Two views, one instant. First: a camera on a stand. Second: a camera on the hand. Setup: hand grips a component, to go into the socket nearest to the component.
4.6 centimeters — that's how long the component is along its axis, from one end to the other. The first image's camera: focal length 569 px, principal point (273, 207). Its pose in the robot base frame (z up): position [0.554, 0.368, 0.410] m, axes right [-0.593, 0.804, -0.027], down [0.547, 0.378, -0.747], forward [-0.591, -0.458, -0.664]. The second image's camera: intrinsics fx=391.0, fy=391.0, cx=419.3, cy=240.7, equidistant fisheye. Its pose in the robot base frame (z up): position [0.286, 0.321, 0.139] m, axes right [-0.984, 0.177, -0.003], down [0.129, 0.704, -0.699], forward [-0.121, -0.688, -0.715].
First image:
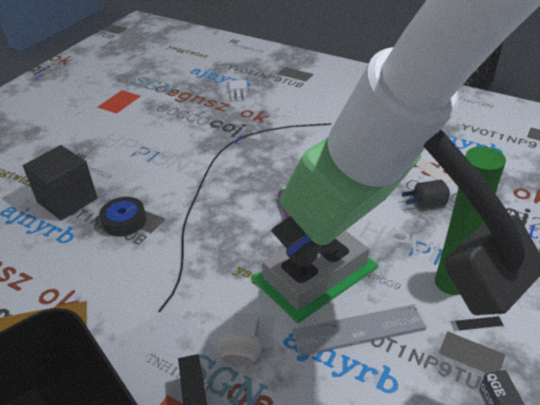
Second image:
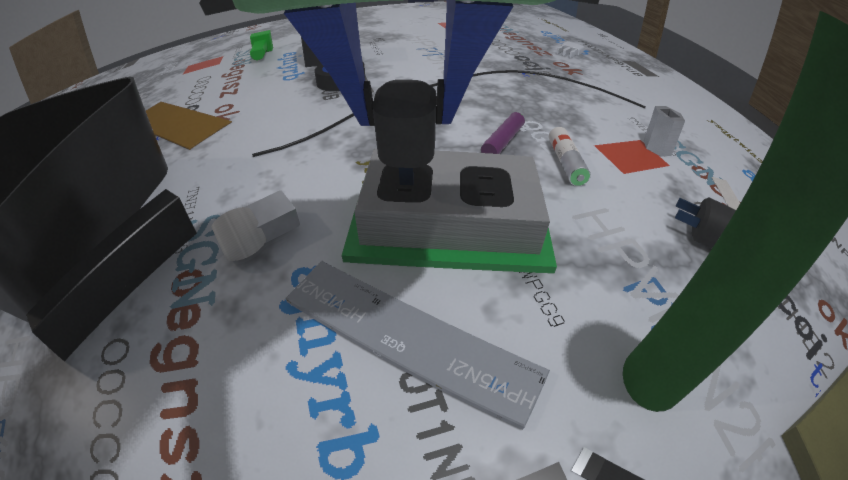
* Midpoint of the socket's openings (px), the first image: (299, 268)
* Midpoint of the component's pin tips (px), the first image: (299, 264)
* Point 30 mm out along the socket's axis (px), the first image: (299, 245)
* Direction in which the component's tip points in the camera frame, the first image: [-0.09, 0.65, 0.75]
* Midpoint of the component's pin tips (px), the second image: (407, 174)
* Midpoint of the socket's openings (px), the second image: (405, 181)
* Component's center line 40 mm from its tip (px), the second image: (405, 106)
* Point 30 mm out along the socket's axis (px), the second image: (404, 126)
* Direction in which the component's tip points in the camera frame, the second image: [0.01, 0.57, 0.82]
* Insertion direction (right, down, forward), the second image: [0.00, 0.70, 0.72]
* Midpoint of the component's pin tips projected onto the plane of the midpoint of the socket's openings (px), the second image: (408, 179)
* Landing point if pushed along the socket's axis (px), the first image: (299, 266)

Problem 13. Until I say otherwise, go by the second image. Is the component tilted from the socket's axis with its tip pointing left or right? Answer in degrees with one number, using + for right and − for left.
+1

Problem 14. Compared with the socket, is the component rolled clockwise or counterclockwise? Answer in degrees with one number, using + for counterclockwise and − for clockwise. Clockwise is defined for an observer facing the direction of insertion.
0

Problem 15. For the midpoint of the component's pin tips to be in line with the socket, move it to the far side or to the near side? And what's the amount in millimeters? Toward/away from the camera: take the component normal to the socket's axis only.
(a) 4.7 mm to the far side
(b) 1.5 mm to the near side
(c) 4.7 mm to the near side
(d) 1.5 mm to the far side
b

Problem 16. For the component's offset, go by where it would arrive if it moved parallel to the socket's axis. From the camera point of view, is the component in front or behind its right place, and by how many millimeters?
Behind, 1.5 mm

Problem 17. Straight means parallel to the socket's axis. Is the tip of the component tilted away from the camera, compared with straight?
Yes

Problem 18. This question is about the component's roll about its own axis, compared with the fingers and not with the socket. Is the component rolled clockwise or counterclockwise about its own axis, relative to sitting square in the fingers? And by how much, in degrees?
Clockwise, 5°

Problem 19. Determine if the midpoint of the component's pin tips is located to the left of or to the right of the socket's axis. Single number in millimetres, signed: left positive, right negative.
-1.2

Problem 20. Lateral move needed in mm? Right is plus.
-1.2 mm

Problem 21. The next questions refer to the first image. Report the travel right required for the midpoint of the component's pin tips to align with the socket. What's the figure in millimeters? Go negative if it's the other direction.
+0.3
